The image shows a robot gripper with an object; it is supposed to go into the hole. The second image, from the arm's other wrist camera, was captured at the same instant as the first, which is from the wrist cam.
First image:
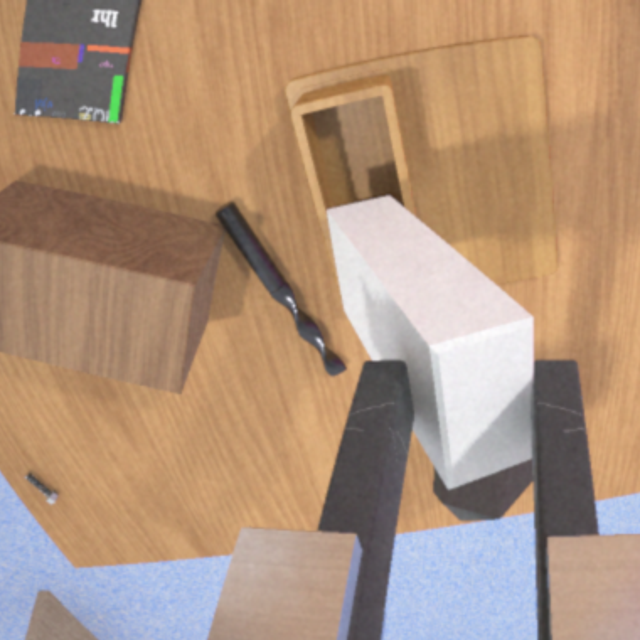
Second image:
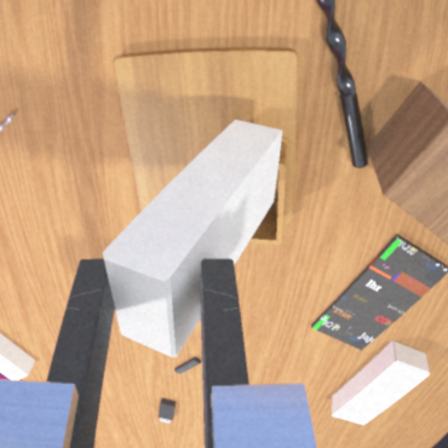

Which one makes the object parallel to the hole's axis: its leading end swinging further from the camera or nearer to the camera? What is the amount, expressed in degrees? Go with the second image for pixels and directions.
4° further
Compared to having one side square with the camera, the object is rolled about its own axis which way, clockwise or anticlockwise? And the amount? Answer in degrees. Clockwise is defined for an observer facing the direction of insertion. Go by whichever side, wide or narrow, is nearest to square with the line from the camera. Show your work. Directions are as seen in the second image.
Across its leading end, its midline runs from [236, 155] to [276, 165]
Square to the camera, that would run from [239, 147] to [272, 173]
So it's rolled about 28° anticlockwise
So: 28° anticlockwise
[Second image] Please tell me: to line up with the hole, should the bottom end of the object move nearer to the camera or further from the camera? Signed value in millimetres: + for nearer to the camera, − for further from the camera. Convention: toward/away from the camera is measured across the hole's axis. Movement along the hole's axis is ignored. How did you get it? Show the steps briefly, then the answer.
The second image: leading end at [256, 160], hole at [251, 205]
The first image: leading end at [364, 253], hole at [354, 165]
Let g be the gap along the axis, d the offset away from the second image's camera, and s the offset to the right in the second image
s ≈ -1.4 mm
In the second image it looks -21.4 mm out along the axis: 0.54 g + 0.84 d = -21.4
In the first image it looks 30.6 mm out along the axis: 0.28 g - 0.95 d + 0.16 s = 30.6
Solving: g = 7.4 mm, d = -30.3 mm
So: -30.3
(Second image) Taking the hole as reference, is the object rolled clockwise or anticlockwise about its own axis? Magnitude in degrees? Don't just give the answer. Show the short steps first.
Across its leading end, its midline runs from [236, 155] to [276, 165]
Matched to the hole, that would run from [236, 157] to [276, 164]
So it's rolled about 6° clockwise
So: 6° clockwise
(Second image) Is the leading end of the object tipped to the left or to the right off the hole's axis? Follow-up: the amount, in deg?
15° right
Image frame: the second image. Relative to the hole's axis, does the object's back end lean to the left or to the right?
left
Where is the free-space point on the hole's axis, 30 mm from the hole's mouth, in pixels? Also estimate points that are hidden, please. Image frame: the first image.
[351, 193]
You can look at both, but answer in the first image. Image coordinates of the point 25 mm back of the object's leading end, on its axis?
[385, 278]
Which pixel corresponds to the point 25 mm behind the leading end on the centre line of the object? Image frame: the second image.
[236, 186]
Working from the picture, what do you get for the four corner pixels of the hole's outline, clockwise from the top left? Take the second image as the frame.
[223, 167], [279, 170], [276, 240], [227, 237]
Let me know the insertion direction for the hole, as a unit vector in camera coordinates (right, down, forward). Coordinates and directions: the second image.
[0.21, -0.69, 0.69]
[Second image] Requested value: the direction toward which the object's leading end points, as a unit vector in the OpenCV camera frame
[0.46, -0.66, 0.59]
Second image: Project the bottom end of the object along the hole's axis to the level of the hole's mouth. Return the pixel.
[257, 153]
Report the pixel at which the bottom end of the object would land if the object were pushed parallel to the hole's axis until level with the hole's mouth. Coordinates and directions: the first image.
[365, 244]
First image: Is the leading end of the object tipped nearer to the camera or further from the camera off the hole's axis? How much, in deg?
6° further
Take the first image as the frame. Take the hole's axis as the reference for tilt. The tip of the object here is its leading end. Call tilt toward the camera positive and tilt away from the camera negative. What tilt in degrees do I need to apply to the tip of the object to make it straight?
+6°
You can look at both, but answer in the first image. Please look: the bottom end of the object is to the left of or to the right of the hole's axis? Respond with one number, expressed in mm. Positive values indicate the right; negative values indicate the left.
5.2
